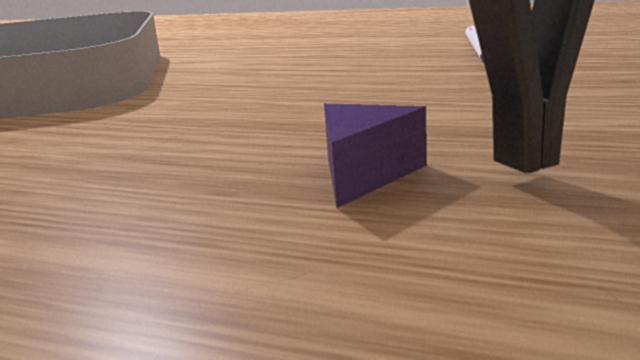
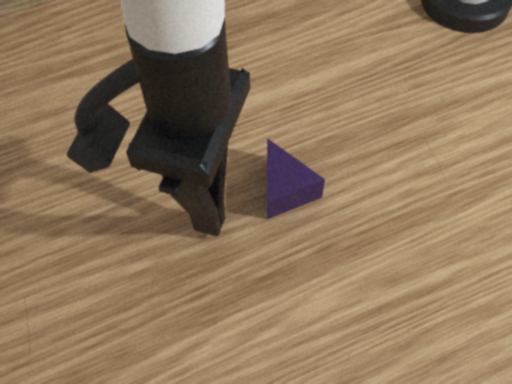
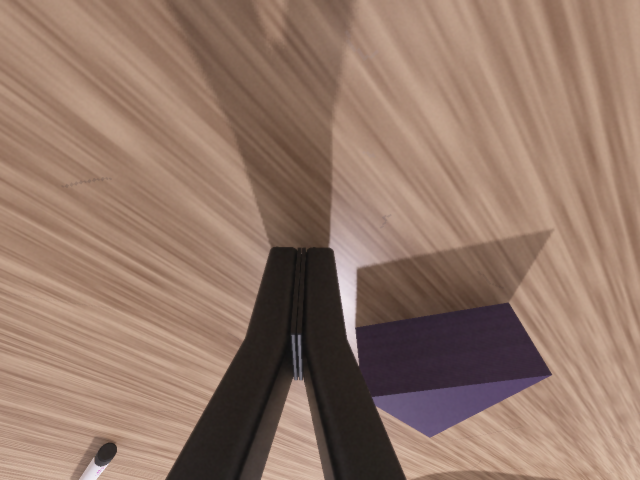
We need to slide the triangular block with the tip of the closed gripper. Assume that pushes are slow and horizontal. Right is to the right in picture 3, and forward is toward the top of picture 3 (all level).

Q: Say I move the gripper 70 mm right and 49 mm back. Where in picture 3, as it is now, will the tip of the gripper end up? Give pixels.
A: (472, 354)

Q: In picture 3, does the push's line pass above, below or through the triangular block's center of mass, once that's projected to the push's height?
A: Above it

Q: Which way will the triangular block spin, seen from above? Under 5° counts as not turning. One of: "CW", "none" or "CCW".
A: CW

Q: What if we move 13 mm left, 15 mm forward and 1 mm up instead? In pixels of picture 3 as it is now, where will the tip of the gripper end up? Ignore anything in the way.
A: (255, 237)

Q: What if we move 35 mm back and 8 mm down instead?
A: (306, 319)

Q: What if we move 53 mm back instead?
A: (306, 359)
